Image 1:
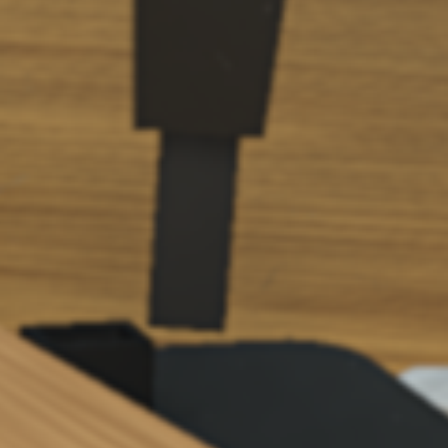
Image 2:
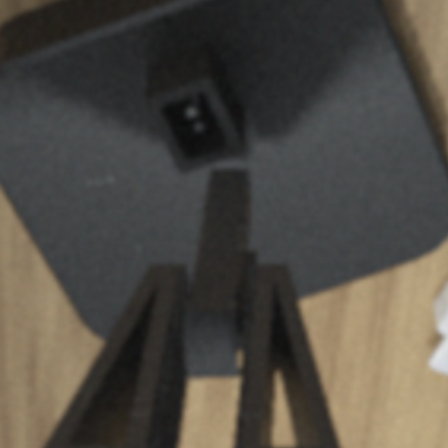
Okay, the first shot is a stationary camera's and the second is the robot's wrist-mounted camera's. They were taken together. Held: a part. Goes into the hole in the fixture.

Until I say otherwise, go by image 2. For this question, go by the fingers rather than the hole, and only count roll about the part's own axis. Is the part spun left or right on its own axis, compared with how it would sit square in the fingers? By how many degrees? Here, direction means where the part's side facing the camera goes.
0°
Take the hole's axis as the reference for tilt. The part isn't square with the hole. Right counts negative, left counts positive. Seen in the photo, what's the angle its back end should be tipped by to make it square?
-4°
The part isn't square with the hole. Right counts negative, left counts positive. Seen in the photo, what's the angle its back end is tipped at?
4°
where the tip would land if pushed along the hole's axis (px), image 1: [186, 327]
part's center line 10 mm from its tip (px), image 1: [194, 215]
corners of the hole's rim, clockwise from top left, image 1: [36, 327], [120, 323], [138, 339], [53, 343]
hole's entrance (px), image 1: [87, 333]
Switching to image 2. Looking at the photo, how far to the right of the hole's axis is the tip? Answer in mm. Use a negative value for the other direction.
+4.1
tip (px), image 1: [186, 323]
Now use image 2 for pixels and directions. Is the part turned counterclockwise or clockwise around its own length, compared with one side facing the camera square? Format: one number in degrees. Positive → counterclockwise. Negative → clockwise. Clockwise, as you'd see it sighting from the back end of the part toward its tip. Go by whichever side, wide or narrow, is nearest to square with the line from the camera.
+8
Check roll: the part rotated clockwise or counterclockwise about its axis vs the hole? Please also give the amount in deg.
20° clockwise
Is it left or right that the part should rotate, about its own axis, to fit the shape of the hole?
left
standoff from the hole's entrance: 0.3 mm
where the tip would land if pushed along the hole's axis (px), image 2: [230, 191]
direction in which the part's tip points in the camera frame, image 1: [-0.05, 0.92, 0.40]
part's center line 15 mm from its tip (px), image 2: [219, 281]
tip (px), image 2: [230, 192]
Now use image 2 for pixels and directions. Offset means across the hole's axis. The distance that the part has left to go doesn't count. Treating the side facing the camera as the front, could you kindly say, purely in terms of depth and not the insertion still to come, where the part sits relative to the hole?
Behind it
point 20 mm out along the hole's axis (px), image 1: [94, 108]
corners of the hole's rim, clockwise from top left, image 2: [157, 106], [203, 90], [231, 146], [186, 162]
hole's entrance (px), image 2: [194, 127]
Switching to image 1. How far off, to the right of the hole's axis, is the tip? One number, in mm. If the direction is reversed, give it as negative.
+8.7
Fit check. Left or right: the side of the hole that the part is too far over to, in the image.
Right
